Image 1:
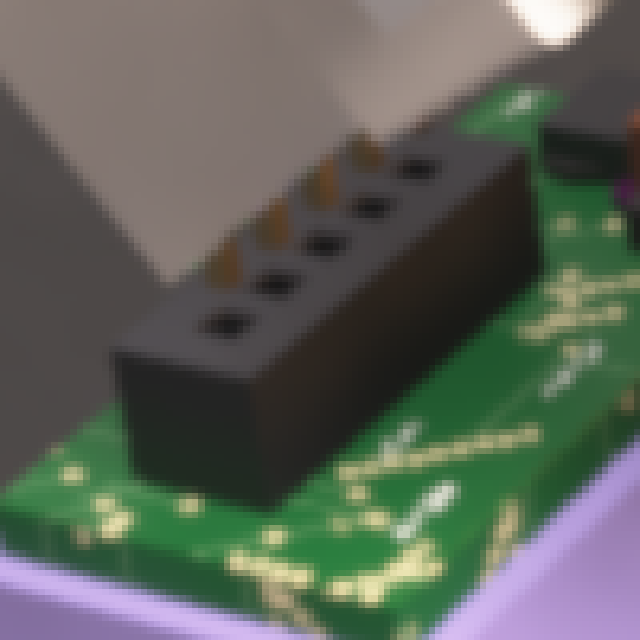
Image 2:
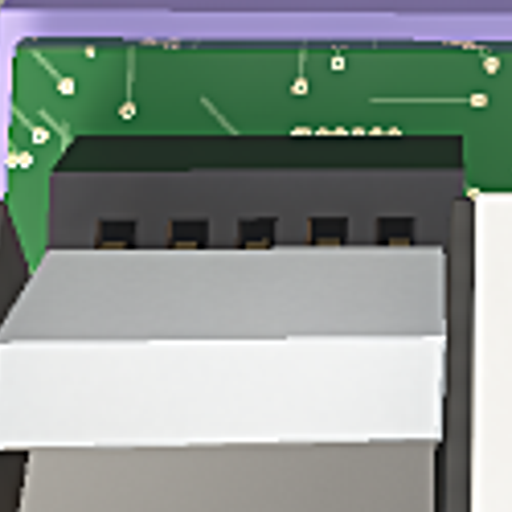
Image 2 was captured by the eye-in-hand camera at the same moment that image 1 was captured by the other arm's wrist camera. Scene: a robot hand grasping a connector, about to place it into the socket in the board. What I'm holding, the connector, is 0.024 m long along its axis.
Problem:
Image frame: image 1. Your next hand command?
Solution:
It's lined up and straight, so guide it straight in.
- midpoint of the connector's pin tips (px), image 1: (322, 205)
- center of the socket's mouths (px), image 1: (324, 243)
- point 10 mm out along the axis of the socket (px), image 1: (301, 92)
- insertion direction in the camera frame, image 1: [0.16, 0.92, 0.35]
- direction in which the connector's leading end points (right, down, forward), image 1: [0.16, 0.92, 0.35]
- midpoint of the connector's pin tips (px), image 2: (257, 251)
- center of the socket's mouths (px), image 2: (257, 238)
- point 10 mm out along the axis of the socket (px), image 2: (243, 289)
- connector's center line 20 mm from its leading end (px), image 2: (226, 367)
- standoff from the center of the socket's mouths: 2.4 mm
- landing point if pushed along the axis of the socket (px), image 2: (260, 239)
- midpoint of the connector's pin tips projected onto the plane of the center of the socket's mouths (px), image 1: (328, 241)
